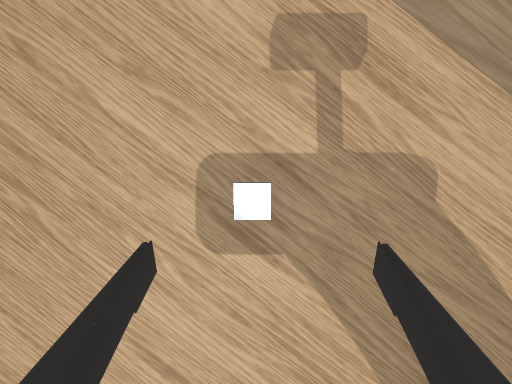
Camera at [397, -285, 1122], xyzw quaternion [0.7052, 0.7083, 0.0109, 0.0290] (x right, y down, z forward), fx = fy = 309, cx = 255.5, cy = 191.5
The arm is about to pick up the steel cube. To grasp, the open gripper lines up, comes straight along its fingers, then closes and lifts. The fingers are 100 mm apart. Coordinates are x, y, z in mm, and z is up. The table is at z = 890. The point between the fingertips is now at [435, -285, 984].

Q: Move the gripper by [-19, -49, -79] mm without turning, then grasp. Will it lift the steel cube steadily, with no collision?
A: No

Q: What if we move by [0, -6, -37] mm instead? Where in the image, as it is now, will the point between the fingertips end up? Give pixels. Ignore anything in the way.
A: [253, 239]
